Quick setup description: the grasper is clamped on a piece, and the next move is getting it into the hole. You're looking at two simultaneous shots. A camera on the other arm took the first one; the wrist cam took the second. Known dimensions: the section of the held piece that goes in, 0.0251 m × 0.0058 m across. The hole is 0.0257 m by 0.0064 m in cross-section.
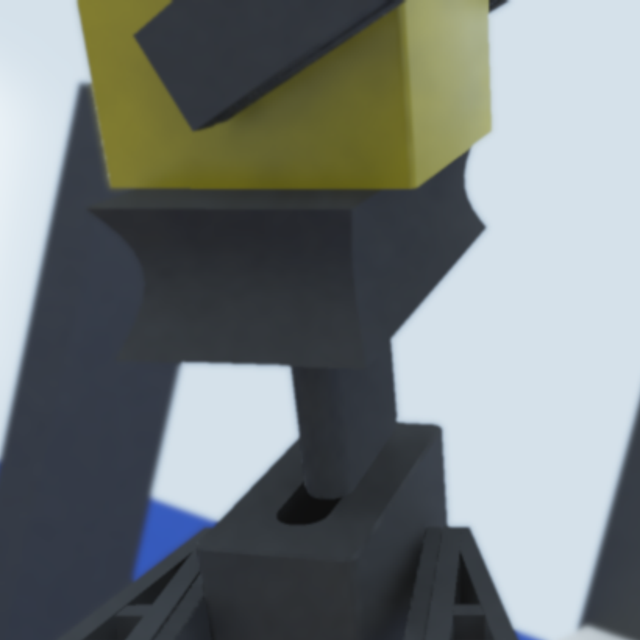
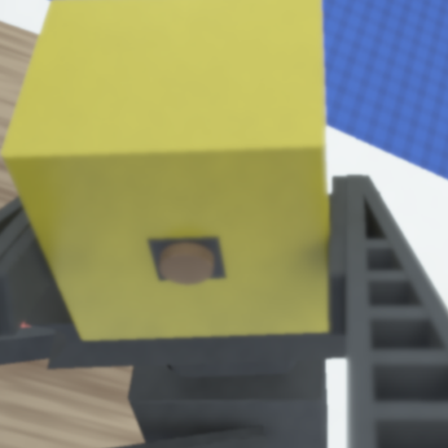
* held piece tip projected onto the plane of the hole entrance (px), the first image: [356, 473]
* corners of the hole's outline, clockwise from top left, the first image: [342, 436], [387, 438], [320, 526], [267, 522]
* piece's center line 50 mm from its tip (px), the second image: [203, 204]
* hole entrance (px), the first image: [332, 477]
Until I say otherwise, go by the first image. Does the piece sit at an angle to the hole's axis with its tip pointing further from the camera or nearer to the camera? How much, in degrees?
further, 0.2°
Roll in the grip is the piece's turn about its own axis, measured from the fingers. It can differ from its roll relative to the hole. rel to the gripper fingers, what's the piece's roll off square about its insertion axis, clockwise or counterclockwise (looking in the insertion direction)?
counterclockwise
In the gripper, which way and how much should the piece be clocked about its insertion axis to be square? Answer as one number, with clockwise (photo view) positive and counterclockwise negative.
2.2°
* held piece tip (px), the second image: [234, 362]
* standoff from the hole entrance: 2 mm
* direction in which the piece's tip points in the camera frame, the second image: [0.02, 0.70, 0.71]
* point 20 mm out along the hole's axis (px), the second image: [218, 302]
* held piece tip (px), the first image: [355, 456]
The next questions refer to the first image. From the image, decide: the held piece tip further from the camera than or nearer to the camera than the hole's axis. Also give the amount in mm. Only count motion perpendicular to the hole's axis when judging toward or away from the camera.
0 mm
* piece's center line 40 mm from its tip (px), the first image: [322, 123]
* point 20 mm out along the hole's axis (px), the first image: [315, 324]
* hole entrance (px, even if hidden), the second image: [229, 356]
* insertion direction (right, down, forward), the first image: [0.03, 0.91, 0.42]
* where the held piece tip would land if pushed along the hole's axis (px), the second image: [235, 368]
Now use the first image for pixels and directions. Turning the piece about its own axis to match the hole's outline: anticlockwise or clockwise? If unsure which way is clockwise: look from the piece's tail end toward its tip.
clockwise
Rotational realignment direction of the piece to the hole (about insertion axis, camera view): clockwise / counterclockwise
clockwise
